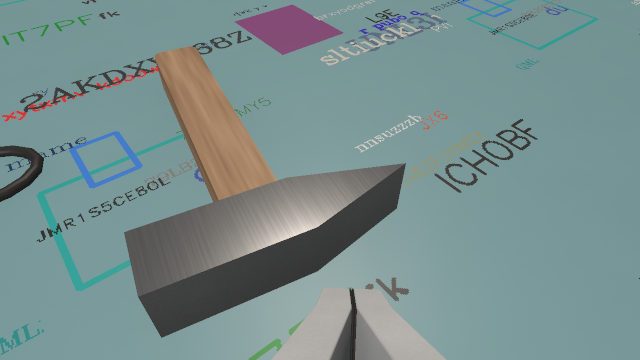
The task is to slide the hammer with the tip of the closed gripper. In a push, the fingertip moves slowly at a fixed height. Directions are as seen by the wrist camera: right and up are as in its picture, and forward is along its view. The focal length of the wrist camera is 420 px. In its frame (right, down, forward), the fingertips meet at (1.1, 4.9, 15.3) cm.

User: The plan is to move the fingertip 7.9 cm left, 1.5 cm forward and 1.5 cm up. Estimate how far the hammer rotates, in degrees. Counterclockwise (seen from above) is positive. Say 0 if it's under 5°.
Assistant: -28
